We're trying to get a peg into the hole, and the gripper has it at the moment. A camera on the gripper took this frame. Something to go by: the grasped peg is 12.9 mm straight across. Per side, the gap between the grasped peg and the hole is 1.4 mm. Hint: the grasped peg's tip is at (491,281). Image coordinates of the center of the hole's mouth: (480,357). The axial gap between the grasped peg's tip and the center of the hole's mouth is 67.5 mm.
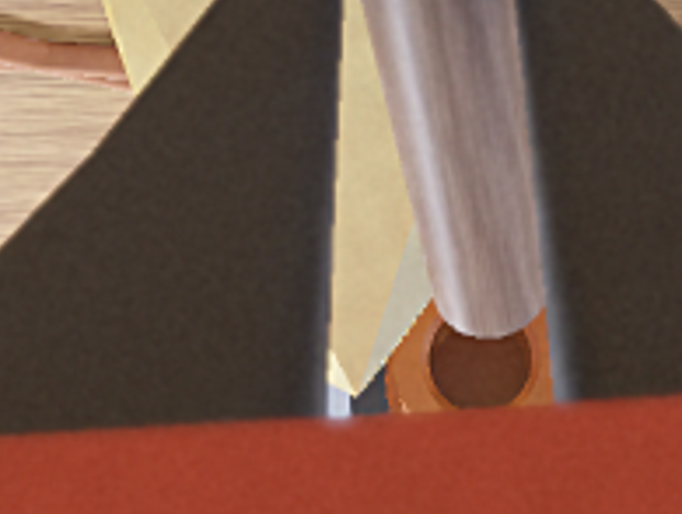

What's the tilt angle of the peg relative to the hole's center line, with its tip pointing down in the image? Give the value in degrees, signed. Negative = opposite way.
16.3
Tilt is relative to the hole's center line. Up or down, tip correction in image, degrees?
Up 16.3°
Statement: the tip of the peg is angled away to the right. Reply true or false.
true
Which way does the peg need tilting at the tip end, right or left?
Left
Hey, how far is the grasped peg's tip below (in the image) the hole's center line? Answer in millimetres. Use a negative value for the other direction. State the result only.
3.1
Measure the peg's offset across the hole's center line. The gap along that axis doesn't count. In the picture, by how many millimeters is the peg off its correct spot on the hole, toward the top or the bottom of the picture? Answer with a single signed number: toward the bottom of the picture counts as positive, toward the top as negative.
+3.1 mm
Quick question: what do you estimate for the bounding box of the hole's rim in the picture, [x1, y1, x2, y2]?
[428, 303, 532, 412]
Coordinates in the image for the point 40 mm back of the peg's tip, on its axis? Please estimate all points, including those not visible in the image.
(450,56)
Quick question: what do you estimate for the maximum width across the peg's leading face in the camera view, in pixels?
119 px
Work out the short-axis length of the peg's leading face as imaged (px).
108 px
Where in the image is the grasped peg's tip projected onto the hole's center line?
(486,252)
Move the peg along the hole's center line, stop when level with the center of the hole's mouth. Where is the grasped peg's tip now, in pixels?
(483,378)
